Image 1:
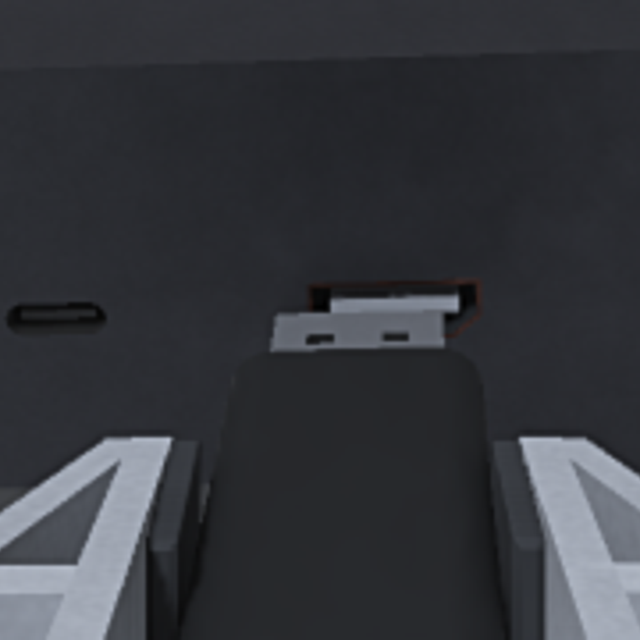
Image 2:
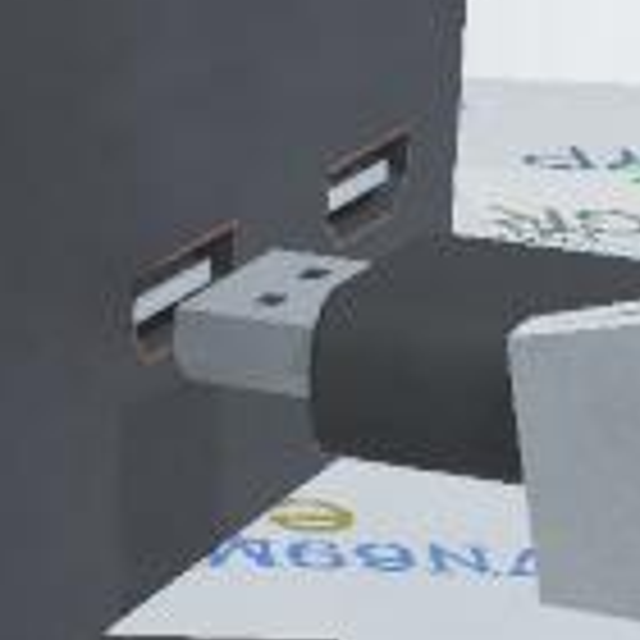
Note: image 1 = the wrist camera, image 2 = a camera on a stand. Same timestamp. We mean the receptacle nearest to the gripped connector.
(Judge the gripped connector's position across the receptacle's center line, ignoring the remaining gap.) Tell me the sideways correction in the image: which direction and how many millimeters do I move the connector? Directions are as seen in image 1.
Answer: Right, 2.9 mm
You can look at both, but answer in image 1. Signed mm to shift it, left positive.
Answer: -2.9 mm
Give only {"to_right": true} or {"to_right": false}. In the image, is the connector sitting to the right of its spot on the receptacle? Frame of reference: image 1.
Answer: {"to_right": false}
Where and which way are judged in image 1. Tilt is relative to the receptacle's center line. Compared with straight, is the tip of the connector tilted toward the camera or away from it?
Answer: The tip is tilted 2° away from the camera.
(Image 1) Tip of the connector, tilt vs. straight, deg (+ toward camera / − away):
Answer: -2°
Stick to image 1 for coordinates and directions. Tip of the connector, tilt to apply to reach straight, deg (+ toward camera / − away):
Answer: 2°
